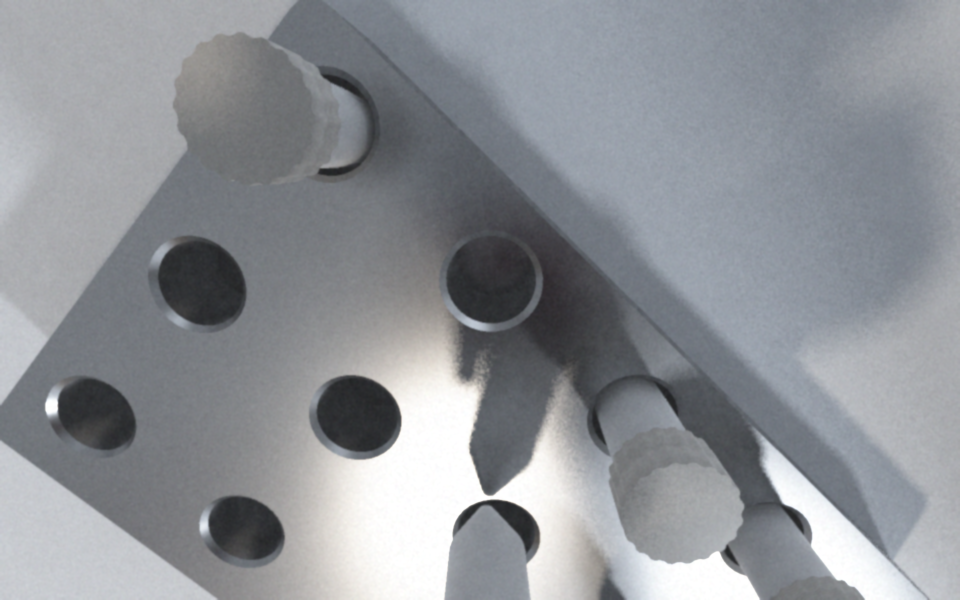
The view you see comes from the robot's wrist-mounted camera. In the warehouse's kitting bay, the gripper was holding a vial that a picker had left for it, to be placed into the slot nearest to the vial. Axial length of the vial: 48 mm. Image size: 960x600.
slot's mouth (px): [495, 536]
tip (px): [486, 512]
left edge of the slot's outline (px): [457, 534]
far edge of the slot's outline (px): [494, 568]
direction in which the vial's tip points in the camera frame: [0.00, -0.22, 0.98]
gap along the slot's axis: 4 mm
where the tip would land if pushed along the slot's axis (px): [487, 501]
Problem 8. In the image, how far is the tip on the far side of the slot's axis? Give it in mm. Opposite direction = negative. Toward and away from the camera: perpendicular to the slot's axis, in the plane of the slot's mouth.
-8
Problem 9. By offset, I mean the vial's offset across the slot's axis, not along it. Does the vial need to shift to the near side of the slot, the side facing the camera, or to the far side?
far
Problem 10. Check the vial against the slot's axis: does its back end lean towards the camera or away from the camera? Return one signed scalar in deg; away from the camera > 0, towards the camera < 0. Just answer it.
-4
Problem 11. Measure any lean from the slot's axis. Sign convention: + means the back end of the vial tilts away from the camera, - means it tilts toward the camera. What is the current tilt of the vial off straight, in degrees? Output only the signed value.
-4
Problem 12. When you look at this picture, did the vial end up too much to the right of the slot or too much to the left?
left
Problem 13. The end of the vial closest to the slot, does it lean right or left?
It leans left.
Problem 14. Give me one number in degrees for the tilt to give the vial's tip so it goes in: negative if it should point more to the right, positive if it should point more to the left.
-3°
